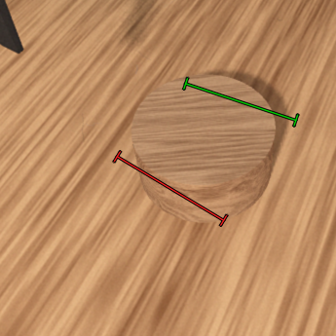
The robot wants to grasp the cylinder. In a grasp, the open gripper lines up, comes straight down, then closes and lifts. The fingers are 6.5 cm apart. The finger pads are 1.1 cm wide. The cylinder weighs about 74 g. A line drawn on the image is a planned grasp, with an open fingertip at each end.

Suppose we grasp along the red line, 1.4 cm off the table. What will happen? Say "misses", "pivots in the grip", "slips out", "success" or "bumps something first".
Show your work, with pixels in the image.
Open fingertips: (117, 156) and (223, 220)
Way in: clear.
The fingers overlap it by 1.9 cm from their tips.
They meet a corner or a slope.
That's too steep for friction to hold.
Answer: slips out
